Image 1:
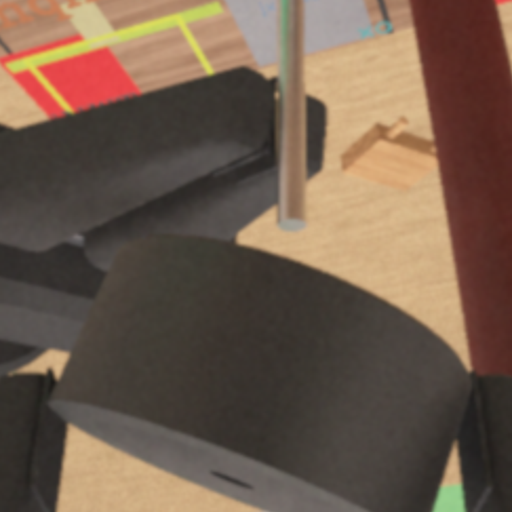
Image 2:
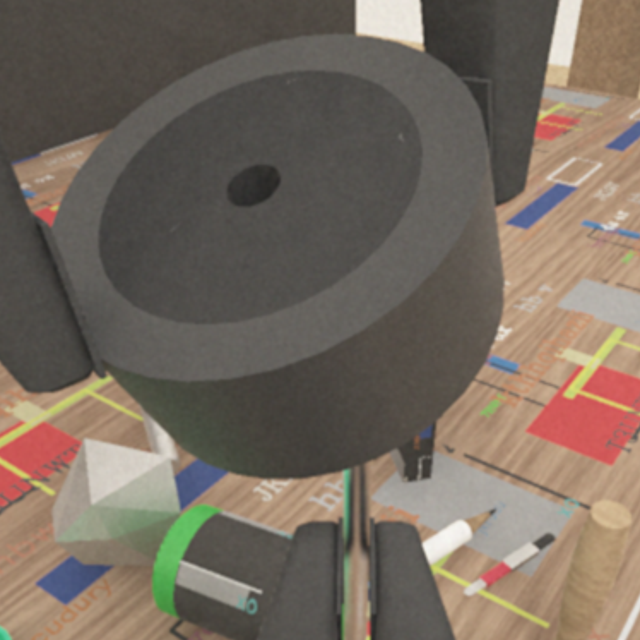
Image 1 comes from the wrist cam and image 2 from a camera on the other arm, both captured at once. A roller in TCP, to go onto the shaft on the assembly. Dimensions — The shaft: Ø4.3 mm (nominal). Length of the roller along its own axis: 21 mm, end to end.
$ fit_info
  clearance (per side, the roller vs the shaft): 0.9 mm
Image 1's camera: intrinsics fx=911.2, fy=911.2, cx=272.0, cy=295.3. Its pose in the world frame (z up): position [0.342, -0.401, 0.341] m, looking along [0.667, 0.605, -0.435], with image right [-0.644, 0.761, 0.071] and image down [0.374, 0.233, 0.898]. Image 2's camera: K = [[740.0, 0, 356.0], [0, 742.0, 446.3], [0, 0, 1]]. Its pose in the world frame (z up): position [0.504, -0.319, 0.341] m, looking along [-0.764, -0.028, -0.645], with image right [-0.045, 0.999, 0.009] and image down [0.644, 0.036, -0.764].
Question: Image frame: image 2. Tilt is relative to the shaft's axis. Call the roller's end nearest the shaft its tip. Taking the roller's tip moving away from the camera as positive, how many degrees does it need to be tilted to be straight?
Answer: -14°
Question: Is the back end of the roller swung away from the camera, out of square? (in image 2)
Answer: No
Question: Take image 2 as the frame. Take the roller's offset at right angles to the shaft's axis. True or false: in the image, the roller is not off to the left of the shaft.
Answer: False
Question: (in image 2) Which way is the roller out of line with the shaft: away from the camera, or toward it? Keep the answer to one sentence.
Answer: It is out of line away from the camera.
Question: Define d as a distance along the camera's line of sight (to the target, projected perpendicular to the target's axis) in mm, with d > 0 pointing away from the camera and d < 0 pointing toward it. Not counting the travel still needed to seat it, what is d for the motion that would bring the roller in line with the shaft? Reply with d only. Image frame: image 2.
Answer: -6.9
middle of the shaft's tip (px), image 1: (291, 225)
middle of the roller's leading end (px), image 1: (291, 324)
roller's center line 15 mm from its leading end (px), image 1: (249, 432)
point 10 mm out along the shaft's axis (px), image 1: (292, 289)
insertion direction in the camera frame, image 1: [0.00, -0.94, 0.35]
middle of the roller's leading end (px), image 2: (314, 312)
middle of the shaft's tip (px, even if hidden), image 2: (357, 448)
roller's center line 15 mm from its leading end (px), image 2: (274, 228)
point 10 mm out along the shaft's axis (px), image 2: (358, 395)
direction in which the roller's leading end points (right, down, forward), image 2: [0.25, 0.47, 0.85]
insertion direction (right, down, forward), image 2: [-0.01, 0.68, 0.73]
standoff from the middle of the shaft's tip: 18.2 mm
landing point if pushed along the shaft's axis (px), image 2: (318, 414)
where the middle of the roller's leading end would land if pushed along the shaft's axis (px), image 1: (290, 198)
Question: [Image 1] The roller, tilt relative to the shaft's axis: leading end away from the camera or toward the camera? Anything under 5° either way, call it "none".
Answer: none
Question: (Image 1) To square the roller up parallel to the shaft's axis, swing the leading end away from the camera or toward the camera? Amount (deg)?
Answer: 1° away
